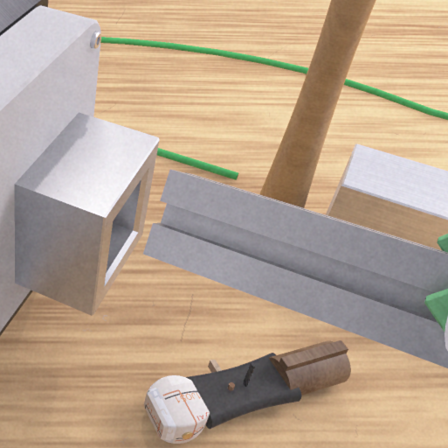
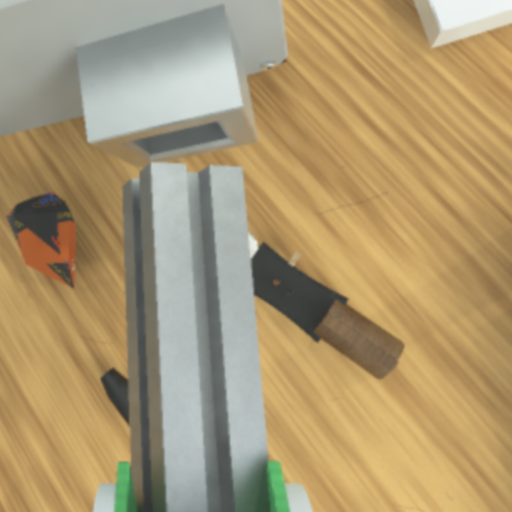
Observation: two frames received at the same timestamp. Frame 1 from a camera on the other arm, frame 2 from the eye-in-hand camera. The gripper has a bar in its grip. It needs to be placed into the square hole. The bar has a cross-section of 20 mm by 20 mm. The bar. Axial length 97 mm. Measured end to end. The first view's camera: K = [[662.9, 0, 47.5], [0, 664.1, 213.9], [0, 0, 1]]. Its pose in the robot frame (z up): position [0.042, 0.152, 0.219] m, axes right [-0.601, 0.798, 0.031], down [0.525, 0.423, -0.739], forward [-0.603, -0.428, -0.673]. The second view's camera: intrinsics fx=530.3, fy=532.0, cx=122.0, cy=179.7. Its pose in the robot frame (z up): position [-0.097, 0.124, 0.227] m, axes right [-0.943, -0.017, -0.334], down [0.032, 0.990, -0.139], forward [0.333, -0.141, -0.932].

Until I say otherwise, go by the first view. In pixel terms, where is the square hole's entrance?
[126, 227]
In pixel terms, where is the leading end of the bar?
[169, 212]
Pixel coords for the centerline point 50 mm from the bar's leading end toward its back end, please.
[394, 288]
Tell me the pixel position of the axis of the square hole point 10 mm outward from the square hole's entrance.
[163, 241]
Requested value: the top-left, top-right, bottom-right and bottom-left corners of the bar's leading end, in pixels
[170, 169], [193, 174], [168, 250], [142, 254]
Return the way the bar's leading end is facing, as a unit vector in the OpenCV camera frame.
[-0.84, -0.31, 0.43]
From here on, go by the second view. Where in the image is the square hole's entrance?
[180, 142]
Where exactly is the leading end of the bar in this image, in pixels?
[178, 177]
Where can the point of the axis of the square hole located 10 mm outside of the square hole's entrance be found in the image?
[187, 183]
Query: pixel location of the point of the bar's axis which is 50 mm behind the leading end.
[193, 425]
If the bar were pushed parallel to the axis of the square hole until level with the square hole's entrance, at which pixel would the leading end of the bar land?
[171, 134]
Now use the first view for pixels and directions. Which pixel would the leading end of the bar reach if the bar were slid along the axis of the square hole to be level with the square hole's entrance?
[131, 198]
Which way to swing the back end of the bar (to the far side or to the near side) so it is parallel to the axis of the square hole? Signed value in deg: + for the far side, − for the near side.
7
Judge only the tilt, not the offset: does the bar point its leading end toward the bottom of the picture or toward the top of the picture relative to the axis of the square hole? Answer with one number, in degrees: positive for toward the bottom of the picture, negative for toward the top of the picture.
1
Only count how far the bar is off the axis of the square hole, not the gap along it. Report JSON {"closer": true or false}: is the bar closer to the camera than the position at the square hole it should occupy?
{"closer": true}
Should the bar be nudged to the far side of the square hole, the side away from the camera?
Yes
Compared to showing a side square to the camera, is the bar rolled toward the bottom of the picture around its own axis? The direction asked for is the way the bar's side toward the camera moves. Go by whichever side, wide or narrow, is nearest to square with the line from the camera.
Yes
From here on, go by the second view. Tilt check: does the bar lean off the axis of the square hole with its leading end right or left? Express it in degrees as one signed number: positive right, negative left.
5
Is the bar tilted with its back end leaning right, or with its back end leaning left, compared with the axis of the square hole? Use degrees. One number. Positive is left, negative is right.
5
